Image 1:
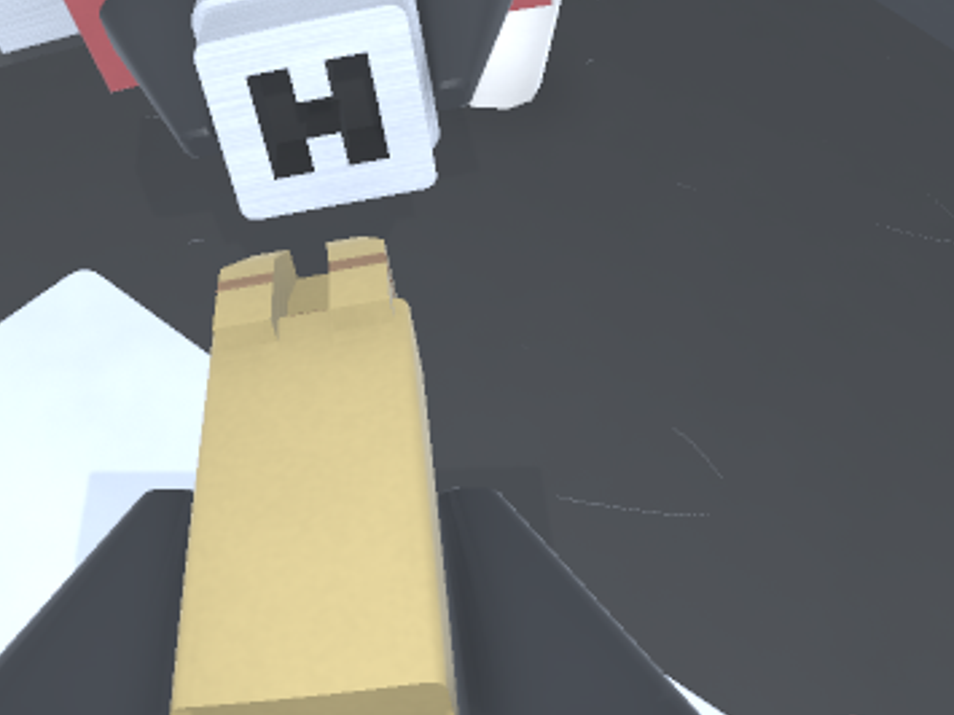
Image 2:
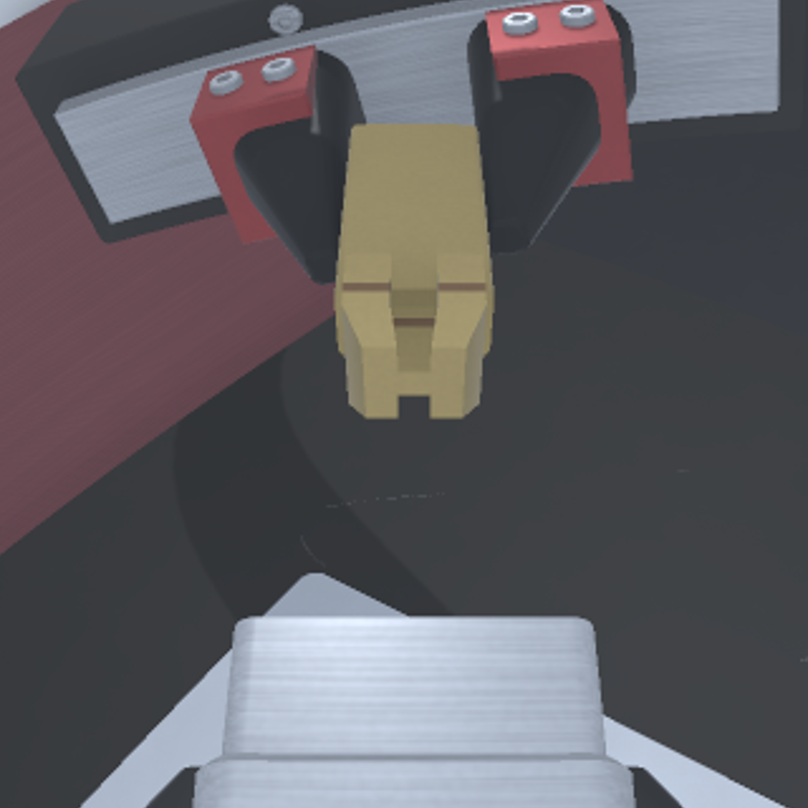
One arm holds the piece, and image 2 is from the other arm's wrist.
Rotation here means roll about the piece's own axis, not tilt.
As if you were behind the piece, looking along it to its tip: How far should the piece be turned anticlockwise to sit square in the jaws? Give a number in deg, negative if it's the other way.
-12
